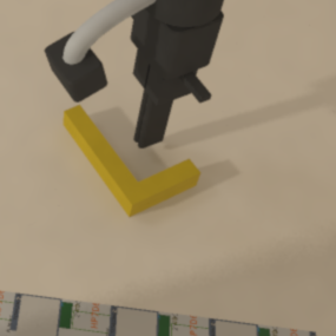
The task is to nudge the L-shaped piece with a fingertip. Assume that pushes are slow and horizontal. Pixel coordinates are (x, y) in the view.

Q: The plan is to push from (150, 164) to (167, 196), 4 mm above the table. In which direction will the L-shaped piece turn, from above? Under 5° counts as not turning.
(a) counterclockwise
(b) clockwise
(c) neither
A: b
